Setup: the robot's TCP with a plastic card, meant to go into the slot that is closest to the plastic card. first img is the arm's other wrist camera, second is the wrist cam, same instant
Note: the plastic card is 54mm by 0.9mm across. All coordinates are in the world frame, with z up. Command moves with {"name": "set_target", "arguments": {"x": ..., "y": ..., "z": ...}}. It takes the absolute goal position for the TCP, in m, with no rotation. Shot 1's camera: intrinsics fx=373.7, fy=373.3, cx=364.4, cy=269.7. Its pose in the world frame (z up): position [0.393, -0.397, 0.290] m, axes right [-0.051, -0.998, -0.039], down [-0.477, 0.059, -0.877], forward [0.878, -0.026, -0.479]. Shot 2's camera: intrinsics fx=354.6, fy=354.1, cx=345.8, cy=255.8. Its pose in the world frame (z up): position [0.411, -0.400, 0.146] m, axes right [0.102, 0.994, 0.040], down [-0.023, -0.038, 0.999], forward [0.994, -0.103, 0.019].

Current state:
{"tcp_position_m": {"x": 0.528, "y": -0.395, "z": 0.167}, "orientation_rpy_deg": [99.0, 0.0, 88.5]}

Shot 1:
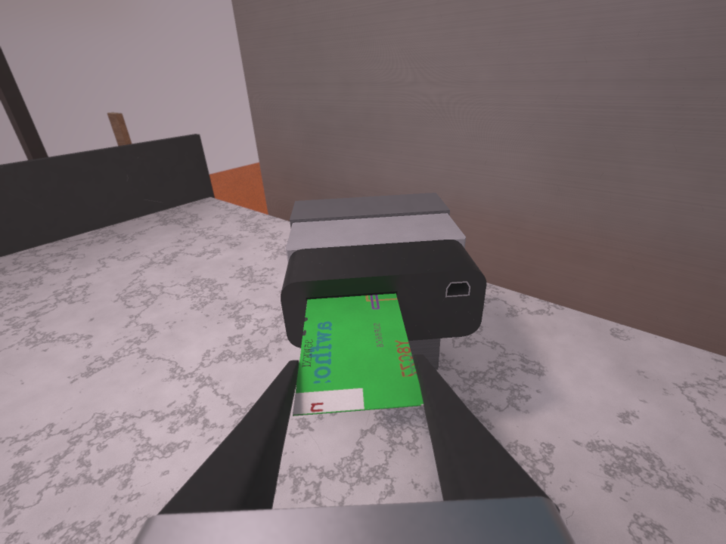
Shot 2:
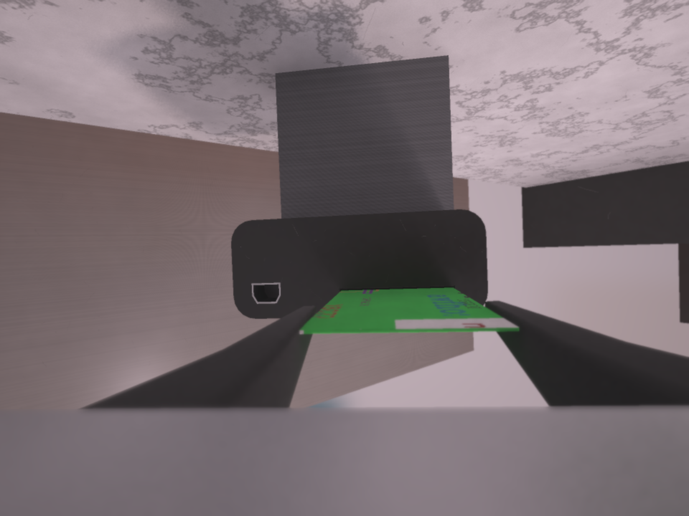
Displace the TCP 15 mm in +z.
{"name": "set_target", "arguments": {"x": 0.528, "y": -0.395, "z": 0.182}}
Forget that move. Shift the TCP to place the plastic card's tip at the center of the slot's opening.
{"name": "set_target", "arguments": {"x": 0.528, "y": -0.395, "z": 0.167}}
